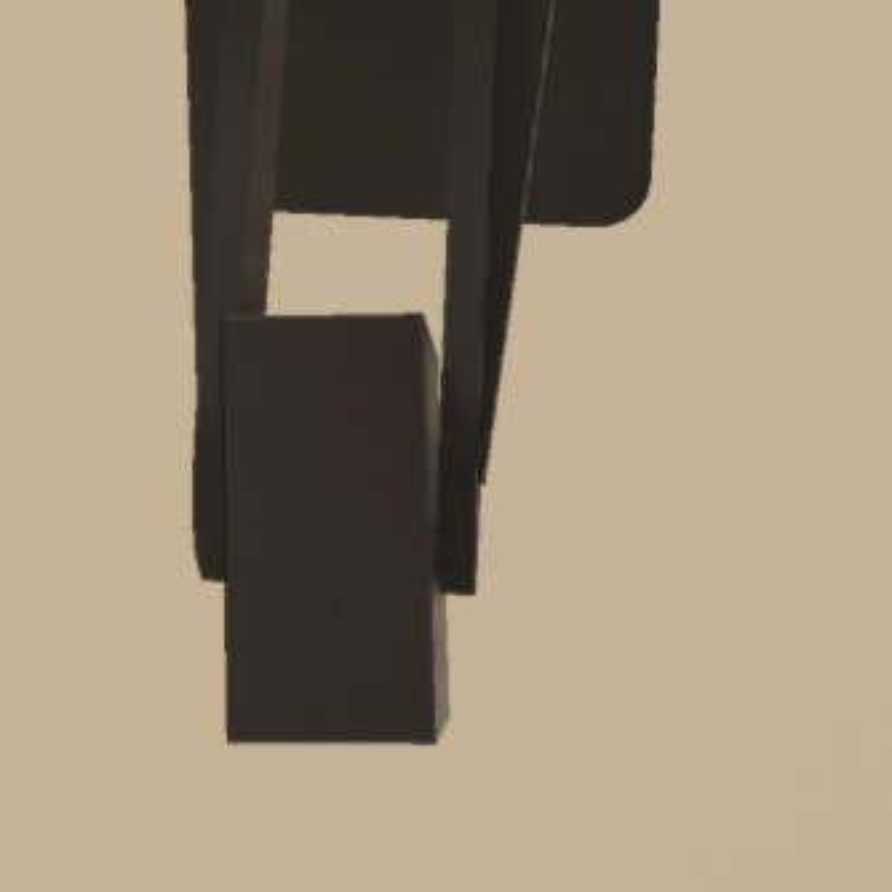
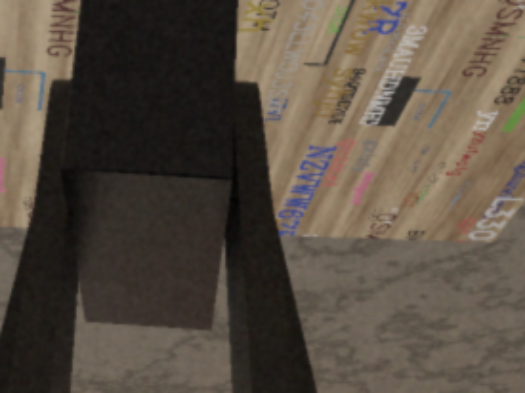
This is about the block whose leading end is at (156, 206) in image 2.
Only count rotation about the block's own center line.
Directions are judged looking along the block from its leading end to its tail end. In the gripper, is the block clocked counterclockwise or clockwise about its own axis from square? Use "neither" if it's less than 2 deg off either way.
counterclockwise
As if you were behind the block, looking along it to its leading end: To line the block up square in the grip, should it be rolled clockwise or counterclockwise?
counterclockwise
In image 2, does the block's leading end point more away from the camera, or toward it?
away
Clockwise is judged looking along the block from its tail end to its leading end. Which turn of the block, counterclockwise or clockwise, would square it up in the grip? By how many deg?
3.3 deg counterclockwise
